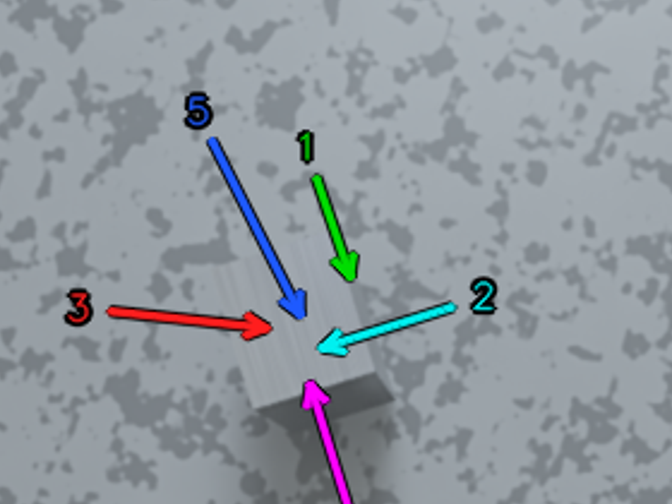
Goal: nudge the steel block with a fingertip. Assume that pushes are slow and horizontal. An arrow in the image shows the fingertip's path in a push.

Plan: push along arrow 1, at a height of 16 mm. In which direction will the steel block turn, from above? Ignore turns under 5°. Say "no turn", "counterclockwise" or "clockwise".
clockwise
